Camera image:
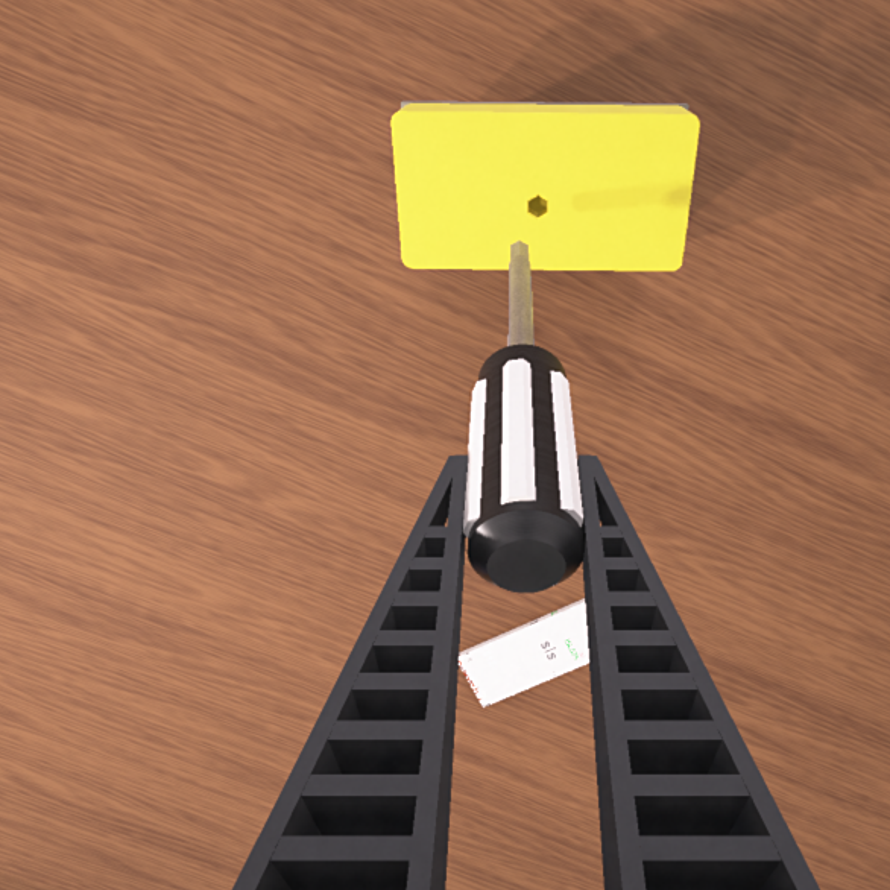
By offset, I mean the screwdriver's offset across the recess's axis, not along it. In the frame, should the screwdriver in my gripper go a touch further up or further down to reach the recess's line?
up
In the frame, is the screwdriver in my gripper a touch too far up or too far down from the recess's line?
down
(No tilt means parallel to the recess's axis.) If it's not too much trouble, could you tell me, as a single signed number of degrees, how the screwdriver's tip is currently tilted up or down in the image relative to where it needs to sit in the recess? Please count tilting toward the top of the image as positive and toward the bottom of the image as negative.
+8°
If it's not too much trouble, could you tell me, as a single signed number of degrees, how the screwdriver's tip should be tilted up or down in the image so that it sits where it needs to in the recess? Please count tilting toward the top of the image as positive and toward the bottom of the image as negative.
-8°
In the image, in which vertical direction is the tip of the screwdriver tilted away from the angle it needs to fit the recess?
Up
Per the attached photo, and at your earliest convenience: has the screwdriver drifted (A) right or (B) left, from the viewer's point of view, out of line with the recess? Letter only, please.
B
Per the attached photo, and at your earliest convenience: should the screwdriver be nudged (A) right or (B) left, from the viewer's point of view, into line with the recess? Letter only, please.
A
